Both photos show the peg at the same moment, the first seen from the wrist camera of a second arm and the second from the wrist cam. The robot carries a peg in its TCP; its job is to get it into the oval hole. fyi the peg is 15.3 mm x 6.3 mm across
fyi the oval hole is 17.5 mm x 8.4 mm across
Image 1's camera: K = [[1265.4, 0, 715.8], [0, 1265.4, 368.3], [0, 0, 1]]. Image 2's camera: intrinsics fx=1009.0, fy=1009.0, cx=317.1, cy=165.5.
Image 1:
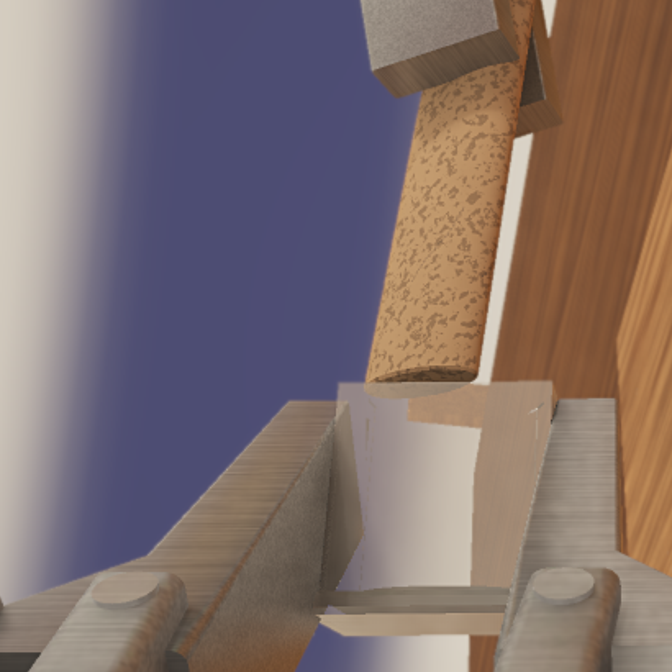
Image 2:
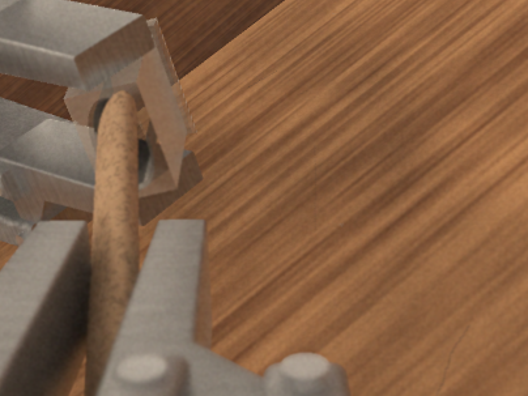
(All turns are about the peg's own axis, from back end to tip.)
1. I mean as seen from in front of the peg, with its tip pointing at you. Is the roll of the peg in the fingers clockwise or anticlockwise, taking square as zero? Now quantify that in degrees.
Anticlockwise, 15°
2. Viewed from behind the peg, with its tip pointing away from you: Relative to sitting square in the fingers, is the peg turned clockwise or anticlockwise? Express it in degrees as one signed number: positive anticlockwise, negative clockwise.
-15
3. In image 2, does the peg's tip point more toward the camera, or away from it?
Away
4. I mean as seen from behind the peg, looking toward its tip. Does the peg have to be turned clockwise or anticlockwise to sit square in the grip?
Anticlockwise
